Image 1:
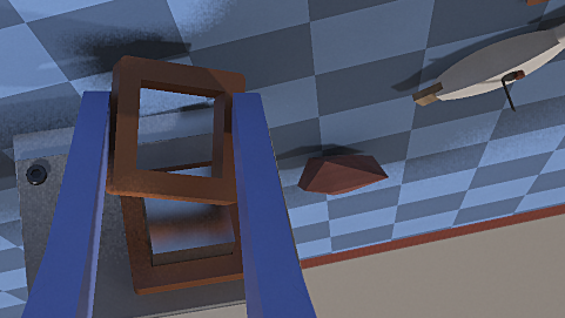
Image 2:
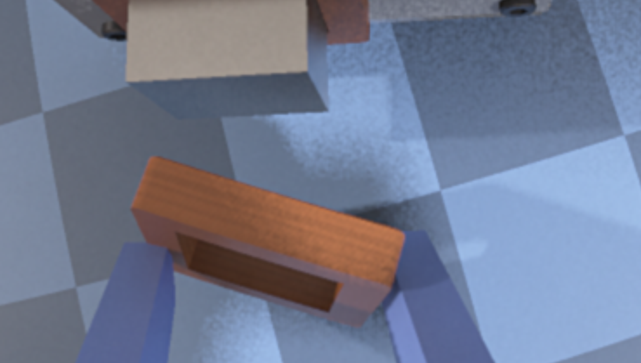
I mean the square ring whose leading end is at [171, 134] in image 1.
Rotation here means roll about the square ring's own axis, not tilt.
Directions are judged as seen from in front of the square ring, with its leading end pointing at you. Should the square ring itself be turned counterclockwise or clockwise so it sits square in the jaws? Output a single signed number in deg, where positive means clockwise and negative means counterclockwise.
+2

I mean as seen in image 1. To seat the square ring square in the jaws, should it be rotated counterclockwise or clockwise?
Counterclockwise

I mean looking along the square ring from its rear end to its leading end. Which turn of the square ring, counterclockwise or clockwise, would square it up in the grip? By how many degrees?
Counterclockwise, 2°

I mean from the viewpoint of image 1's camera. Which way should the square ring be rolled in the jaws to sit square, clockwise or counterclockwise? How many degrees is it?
Counterclockwise, 2°
